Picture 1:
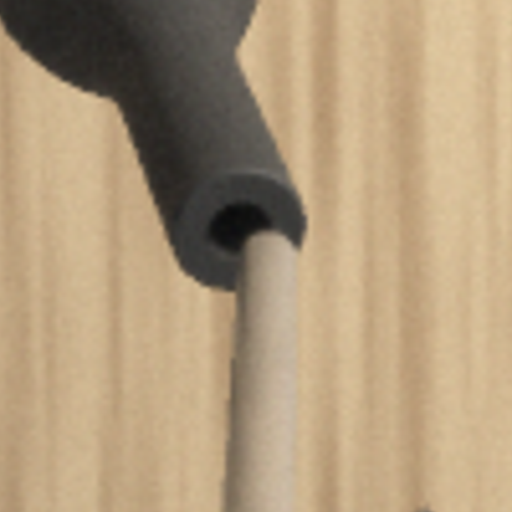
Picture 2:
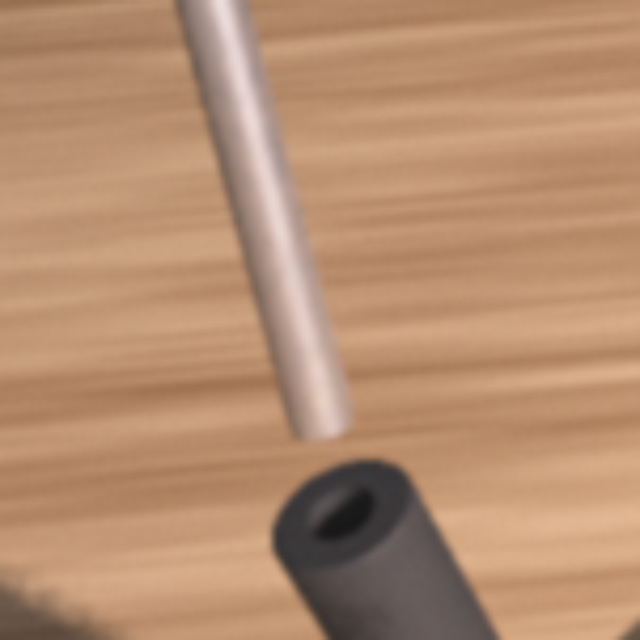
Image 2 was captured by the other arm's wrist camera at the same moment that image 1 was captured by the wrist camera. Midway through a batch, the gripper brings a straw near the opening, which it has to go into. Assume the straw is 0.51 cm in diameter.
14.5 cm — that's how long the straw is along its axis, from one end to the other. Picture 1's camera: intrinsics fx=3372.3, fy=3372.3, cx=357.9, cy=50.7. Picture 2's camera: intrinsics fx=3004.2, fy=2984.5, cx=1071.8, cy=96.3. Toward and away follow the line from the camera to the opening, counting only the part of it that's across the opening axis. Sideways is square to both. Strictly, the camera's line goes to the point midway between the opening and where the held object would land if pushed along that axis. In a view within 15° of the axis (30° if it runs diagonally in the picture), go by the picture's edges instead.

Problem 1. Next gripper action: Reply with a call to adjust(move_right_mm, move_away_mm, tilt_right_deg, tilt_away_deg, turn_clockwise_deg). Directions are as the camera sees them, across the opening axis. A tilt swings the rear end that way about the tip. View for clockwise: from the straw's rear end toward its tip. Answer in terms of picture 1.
adjust(-1.3, 2.3, 8, 12, 0)
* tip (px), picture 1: (268, 260)
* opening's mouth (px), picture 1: (239, 231)
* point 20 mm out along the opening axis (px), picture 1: (285, 342)
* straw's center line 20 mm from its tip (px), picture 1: (264, 345)
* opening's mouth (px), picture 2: (341, 513)
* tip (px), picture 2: (322, 422)
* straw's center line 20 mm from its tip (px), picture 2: (264, 203)
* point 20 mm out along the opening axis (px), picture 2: (242, 345)
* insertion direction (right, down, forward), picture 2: [0.22, 0.73, 0.64]
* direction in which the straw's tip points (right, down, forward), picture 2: [0.10, 0.88, 0.47]
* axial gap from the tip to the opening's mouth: 10.5 mm
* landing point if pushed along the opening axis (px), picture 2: (371, 509)
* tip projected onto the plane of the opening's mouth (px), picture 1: (244, 205)
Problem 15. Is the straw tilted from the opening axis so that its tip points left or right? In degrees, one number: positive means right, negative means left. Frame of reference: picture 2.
-12.4
